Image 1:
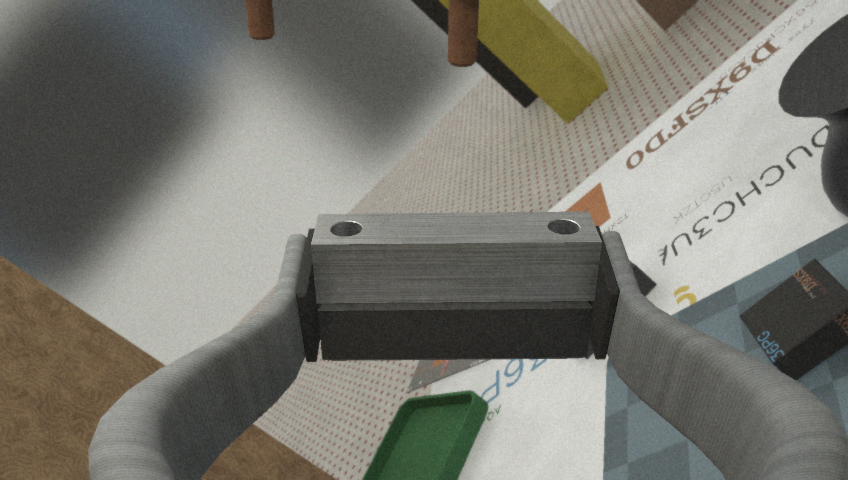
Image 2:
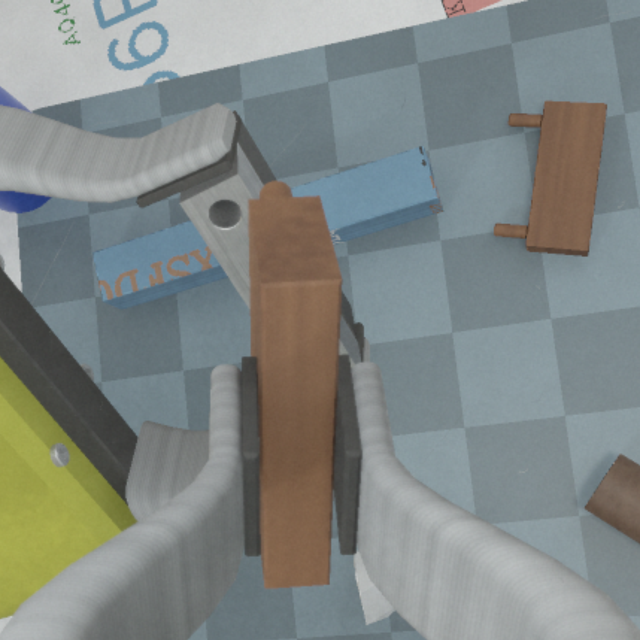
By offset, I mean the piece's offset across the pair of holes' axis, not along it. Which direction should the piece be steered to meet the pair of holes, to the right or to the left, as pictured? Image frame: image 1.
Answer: It should be steered to the right.

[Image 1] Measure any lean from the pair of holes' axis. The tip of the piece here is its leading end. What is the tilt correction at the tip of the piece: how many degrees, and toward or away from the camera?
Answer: 3° away from the camera

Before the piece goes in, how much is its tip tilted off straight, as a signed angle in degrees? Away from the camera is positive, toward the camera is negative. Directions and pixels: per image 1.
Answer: -3°

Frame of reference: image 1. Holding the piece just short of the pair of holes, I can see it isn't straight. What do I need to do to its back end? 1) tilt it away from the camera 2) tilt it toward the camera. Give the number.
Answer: 2

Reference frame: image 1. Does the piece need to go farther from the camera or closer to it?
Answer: Closer to the camera, by 7 mm.

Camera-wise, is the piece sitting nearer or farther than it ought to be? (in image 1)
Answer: farther

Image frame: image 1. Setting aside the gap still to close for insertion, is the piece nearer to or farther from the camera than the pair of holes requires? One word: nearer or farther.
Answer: farther
